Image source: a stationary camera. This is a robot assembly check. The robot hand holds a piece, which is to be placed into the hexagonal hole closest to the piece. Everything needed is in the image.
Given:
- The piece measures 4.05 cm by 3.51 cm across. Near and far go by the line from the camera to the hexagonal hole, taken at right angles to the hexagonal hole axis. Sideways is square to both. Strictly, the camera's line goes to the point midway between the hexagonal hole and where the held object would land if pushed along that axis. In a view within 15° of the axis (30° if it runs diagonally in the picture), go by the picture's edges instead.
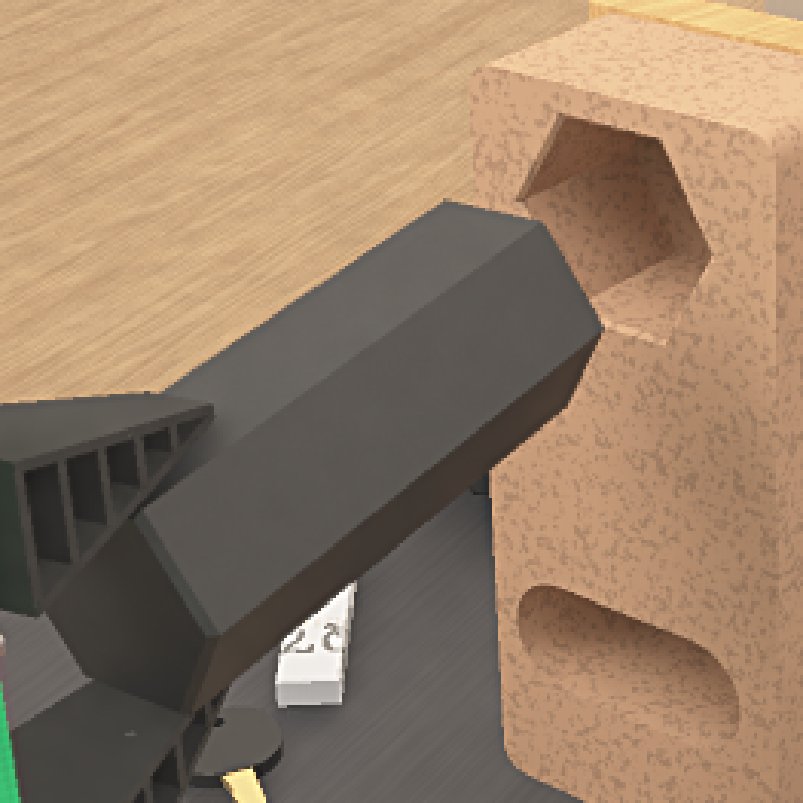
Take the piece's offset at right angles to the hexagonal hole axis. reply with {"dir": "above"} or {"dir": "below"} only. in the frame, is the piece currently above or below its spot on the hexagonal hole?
{"dir": "below"}
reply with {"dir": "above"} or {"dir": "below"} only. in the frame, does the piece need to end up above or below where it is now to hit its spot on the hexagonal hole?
{"dir": "above"}
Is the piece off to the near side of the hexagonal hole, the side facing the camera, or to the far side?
near
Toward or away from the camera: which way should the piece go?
Away from the camera
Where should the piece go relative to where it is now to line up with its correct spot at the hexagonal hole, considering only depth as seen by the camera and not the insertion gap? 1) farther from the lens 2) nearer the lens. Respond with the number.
1
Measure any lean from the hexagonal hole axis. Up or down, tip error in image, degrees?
Up 7°
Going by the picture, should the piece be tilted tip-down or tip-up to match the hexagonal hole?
tip-down
